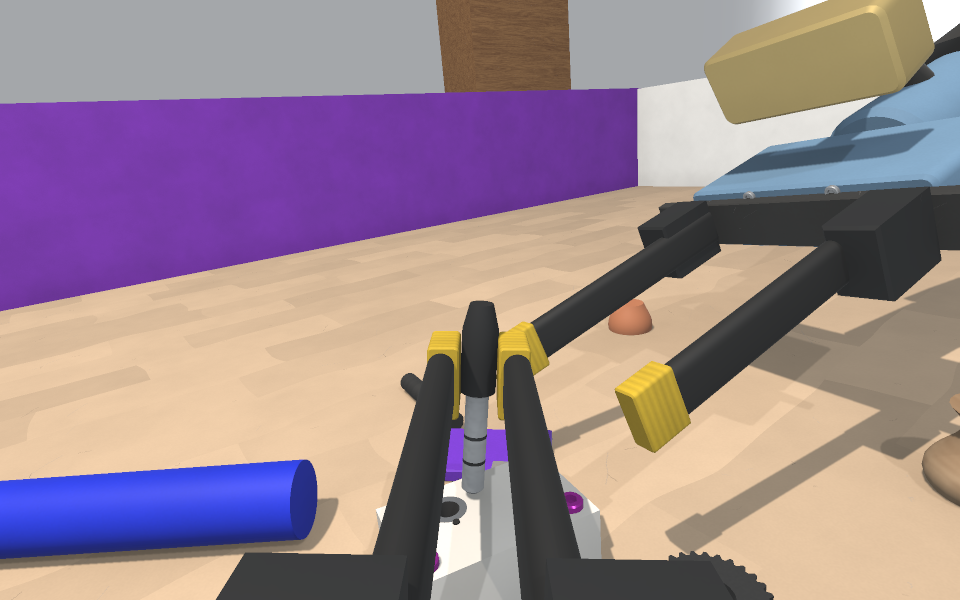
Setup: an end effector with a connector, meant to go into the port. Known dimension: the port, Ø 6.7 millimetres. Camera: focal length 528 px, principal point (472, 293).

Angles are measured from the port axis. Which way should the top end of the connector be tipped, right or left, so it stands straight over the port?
It should be tipped left.
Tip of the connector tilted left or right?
Left
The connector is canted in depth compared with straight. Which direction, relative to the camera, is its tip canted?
Toward the camera
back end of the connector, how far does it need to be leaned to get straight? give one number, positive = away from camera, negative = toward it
-3°
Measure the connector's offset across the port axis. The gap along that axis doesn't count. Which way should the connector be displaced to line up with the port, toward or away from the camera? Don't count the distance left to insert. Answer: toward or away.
toward
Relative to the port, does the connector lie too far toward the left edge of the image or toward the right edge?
It lies too far toward the right edge.
